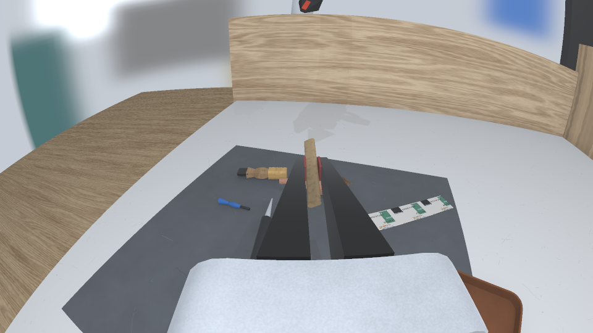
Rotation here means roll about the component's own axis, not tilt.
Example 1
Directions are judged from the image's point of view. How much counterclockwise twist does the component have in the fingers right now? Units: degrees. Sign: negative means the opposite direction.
28.5

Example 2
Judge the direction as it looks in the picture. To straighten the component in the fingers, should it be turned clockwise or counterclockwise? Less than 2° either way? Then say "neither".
Clockwise
